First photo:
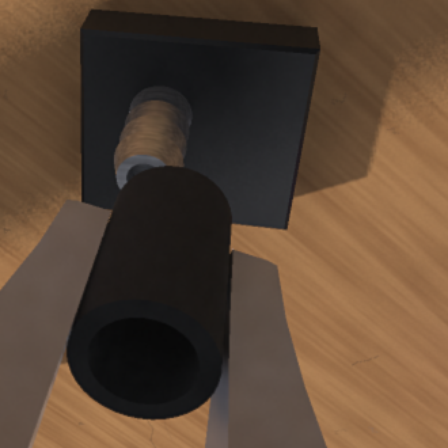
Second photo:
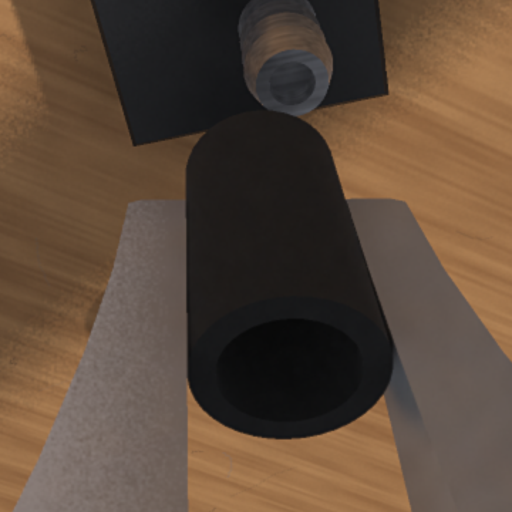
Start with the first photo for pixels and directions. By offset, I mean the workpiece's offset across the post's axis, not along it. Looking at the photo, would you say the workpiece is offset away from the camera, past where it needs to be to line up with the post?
No

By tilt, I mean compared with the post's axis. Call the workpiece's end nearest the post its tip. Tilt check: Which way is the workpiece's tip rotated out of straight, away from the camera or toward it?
The tip is rotated 4° away from the camera.

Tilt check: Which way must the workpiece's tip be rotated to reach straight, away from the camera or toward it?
The tip must be rotated 4° toward the camera.

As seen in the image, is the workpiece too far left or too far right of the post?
Too far right

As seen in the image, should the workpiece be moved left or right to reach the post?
Left
